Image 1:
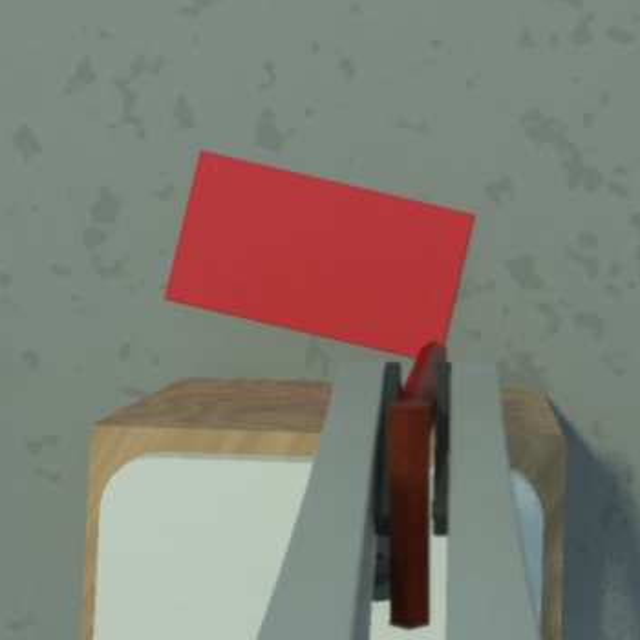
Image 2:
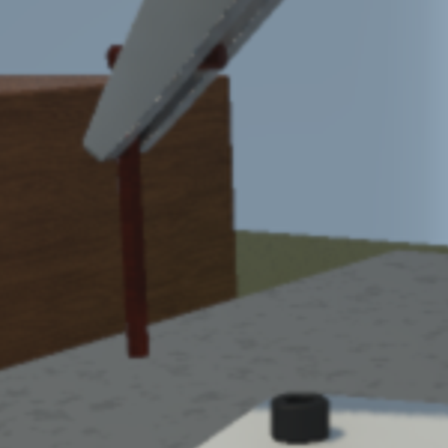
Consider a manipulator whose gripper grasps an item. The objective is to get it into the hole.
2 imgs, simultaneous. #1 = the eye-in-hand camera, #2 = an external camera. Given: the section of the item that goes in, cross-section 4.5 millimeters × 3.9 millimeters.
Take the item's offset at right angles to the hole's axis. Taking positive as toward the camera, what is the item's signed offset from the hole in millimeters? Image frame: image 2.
-21.2 mm
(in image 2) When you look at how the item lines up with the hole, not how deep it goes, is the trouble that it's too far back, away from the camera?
Yes
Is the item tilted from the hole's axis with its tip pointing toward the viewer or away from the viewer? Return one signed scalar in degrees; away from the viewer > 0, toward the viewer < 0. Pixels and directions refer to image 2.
+0.6
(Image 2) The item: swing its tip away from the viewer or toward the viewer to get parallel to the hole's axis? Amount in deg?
Toward, 0.6°
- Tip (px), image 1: (434, 354)
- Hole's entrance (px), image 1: (377, 570)
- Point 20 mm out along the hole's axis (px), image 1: (363, 623)
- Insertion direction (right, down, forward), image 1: [0.00, 0.03, 1.00]
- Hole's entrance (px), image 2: (299, 399)
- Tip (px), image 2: (138, 356)
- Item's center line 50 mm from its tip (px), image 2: (124, 75)
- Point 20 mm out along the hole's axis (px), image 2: (296, 281)
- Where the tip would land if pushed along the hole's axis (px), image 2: (139, 374)
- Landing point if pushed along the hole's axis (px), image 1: (434, 351)
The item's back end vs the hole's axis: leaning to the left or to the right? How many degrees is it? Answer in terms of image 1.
Left, 0.6°
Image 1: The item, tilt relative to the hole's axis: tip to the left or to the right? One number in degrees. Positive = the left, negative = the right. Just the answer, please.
-0.6
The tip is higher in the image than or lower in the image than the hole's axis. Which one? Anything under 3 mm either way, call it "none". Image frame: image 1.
Higher
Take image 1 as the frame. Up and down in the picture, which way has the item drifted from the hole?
Up
